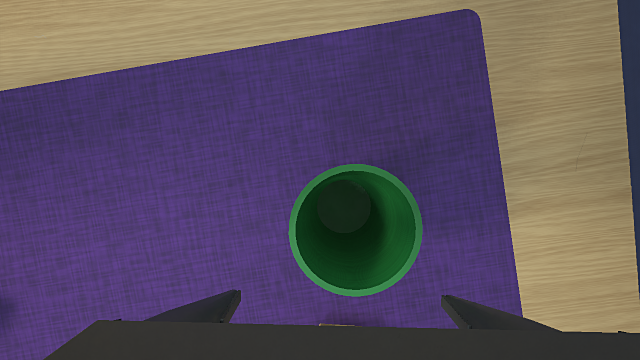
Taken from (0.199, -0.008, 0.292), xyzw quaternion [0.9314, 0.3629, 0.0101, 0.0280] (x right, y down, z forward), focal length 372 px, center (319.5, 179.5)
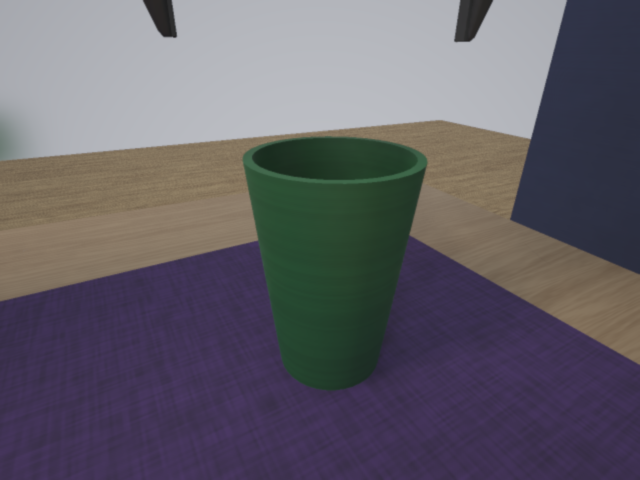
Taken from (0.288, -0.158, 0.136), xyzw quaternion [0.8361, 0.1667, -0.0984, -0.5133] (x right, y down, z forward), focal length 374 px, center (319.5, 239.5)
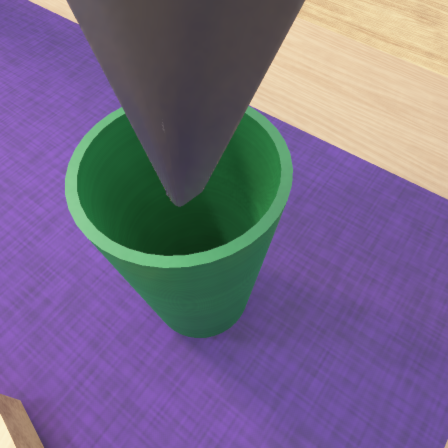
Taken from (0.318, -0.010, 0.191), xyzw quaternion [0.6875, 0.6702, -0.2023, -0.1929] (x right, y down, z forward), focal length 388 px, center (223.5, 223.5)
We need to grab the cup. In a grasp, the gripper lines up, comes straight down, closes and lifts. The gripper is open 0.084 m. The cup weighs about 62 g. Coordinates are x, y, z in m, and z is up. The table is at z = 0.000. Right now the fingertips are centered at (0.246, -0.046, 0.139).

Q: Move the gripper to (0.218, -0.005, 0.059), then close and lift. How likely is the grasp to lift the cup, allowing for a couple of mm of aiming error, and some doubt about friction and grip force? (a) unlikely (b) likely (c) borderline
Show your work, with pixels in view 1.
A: Open fingertips: (279, 171) and (413, 174)
Their height above the table: 0.059 m
Way in: clear.
The fingers overlap it by 0.041 m from their tips.
They meet a corner or a slope.
That's too steep for friction to hold.
Answer: a
